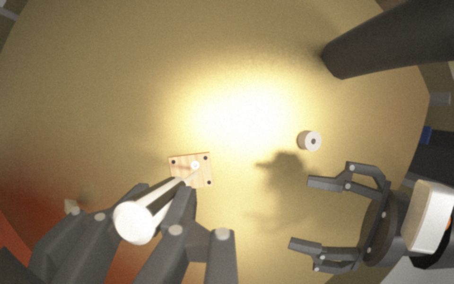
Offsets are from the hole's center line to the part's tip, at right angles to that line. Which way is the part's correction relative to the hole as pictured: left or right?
Left
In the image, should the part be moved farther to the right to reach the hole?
No
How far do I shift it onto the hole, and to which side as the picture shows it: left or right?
3.5 mm to the left
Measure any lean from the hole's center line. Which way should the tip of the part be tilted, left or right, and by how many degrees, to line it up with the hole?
Left, 7.4 degrees
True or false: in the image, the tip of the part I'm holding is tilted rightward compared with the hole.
True
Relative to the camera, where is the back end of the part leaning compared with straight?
Toward the camera
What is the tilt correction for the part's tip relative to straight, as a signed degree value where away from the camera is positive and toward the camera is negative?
-7.6°
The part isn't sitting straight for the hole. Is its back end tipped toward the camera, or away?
Toward
